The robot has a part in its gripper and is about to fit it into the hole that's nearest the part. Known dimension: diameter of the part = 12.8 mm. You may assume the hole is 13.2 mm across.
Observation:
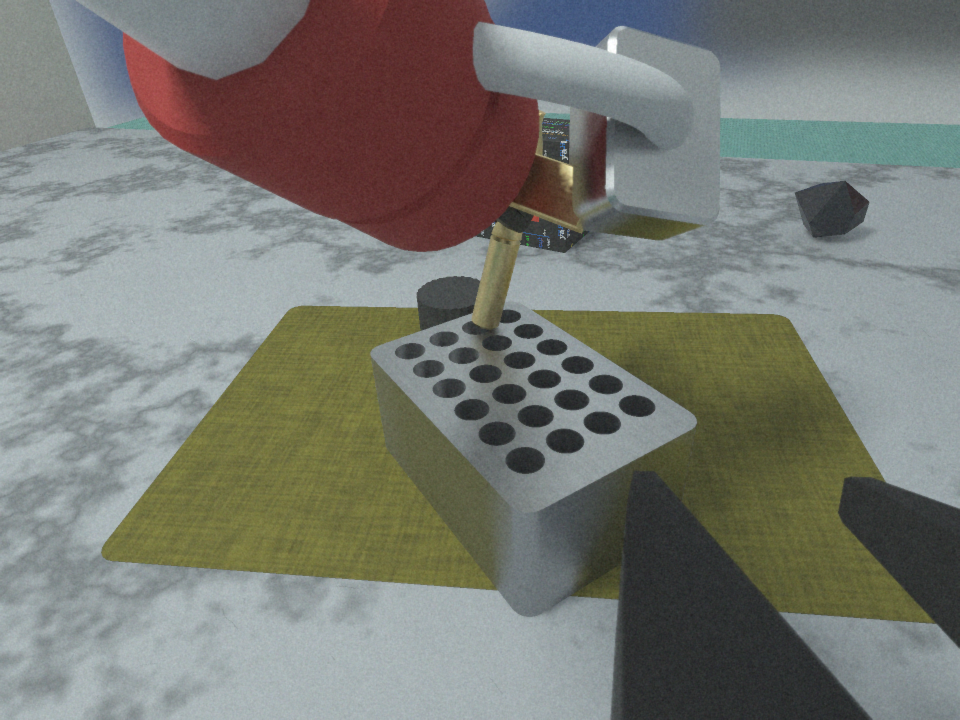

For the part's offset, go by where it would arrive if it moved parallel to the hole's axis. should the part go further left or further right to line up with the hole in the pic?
further left
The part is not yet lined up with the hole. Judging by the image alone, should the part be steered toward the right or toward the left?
Toward the left
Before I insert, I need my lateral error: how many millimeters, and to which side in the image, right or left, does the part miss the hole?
3.8 mm, right
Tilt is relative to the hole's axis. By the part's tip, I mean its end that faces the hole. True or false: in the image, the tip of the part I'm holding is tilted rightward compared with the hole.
False
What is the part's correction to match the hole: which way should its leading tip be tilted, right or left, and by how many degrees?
Right, 15 degrees
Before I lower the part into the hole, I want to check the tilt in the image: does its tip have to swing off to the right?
Yes
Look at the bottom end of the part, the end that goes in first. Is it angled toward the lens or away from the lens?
toward
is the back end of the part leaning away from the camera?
yes
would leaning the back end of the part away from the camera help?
no
